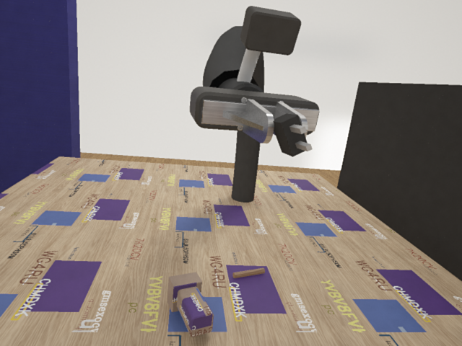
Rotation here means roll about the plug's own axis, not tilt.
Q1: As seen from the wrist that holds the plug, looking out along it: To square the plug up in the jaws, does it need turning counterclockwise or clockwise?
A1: Counterclockwise

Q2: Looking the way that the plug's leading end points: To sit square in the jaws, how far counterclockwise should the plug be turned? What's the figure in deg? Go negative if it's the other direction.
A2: 28

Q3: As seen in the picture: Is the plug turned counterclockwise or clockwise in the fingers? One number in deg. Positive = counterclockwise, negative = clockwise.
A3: 28
